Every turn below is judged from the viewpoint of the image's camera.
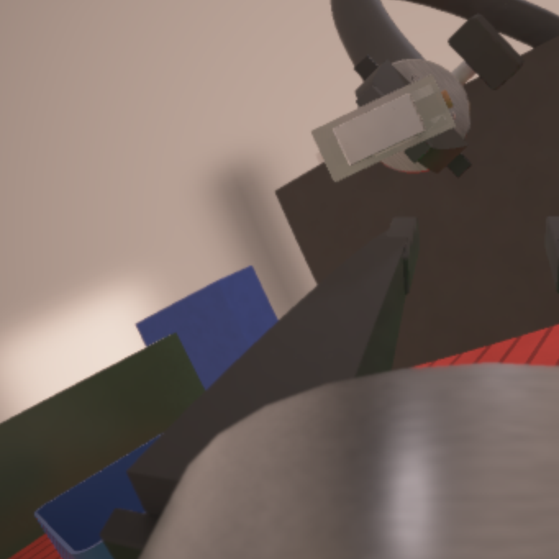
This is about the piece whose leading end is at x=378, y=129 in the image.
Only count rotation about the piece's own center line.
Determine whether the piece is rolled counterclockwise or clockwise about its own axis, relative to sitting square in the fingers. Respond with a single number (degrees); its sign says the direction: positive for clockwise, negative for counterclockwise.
19
